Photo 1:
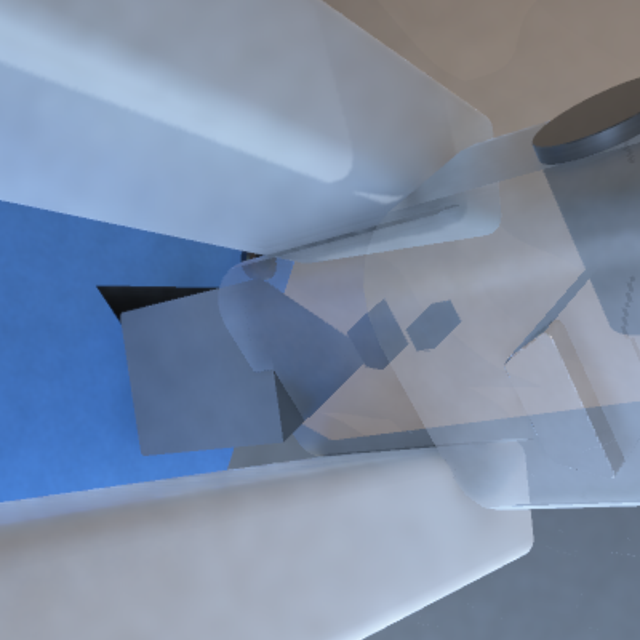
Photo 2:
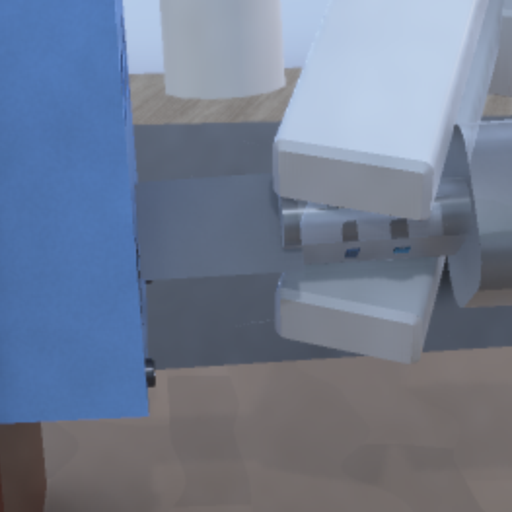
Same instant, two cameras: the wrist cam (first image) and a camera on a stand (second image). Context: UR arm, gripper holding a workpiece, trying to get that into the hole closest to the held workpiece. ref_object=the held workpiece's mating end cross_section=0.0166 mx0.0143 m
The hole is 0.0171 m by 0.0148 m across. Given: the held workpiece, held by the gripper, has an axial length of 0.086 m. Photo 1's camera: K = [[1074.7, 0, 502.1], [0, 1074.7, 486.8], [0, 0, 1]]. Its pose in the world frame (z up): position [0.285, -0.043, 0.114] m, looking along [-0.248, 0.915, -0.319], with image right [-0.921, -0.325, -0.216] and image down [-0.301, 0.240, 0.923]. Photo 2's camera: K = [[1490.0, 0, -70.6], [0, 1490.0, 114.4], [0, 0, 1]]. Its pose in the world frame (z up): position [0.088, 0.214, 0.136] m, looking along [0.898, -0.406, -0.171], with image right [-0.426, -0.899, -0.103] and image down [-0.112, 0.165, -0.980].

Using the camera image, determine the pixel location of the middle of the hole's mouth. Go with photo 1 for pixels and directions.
(166, 327)

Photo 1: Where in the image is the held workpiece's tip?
(164, 382)

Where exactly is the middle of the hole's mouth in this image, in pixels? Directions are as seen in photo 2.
(138, 272)

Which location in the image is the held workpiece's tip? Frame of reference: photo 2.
(138, 238)

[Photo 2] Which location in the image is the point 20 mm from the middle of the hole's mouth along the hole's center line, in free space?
(259, 264)

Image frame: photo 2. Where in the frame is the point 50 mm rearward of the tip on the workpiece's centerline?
(449, 217)

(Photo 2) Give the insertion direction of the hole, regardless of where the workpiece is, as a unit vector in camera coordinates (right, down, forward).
[-0.99, 0.08, 0.15]

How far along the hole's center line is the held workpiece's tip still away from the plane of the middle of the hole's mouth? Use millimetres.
0 mm

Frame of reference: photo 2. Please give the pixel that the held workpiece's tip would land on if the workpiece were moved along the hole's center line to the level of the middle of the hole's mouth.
(135, 238)

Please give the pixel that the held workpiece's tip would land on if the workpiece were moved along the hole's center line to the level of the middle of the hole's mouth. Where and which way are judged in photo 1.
(161, 383)

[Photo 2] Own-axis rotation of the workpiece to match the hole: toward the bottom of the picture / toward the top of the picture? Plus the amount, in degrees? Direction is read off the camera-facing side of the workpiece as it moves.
down, 29.1 deg

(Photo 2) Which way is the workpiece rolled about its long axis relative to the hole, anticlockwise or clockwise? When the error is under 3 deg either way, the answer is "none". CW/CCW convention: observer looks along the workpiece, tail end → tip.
clockwise

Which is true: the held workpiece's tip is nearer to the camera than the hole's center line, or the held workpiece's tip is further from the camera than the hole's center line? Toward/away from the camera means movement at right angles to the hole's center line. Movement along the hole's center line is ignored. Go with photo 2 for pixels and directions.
nearer

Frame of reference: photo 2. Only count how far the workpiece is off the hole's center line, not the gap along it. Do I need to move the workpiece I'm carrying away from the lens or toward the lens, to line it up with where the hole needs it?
I need to move it away from the lens.

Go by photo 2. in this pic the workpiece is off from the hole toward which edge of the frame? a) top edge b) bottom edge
a

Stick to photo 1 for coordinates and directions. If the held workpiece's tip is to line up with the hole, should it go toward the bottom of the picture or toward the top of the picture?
up
